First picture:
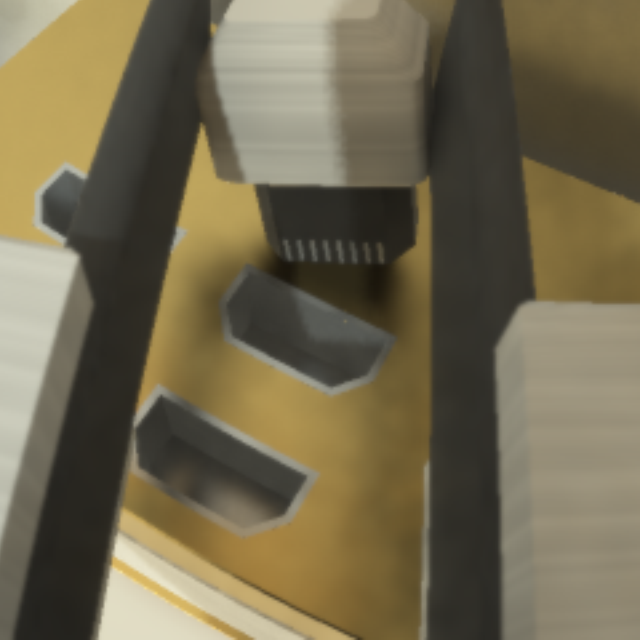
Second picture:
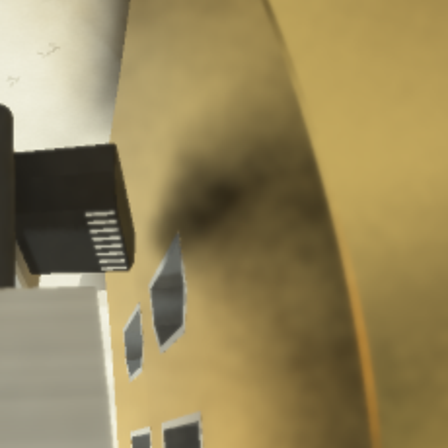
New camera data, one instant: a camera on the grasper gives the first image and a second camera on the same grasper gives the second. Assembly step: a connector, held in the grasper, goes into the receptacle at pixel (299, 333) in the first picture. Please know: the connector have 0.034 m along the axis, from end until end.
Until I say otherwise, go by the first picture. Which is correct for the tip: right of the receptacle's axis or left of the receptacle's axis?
right

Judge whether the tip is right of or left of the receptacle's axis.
right
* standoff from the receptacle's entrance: 3.8 mm

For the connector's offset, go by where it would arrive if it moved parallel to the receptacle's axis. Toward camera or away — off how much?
11.8 mm away from the camera.

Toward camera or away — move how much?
11.8 mm toward the camera.
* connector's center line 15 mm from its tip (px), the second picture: x=18, y=222
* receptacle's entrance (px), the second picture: x=167, y=302
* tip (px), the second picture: x=126, y=216
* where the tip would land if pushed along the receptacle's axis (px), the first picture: x=338, y=255
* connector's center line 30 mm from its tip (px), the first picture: x=309, y=31
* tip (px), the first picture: x=341, y=240
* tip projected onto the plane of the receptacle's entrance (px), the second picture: x=153, y=214

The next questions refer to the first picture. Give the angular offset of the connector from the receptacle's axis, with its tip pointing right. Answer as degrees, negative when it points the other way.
11

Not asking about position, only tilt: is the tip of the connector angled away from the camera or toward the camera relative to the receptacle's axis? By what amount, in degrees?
toward, 12 deg

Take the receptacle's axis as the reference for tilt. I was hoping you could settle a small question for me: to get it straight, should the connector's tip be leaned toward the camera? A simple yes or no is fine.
No
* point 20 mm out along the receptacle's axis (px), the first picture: x=305, y=247

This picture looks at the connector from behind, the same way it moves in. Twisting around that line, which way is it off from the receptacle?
Counterclockwise.

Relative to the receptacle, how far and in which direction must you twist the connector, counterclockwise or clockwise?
Twist it 19° clockwise.

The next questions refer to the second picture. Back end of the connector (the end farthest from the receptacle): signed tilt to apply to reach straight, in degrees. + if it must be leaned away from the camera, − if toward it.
-17°

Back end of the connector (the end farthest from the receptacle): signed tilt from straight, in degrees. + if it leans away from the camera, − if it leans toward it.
17°
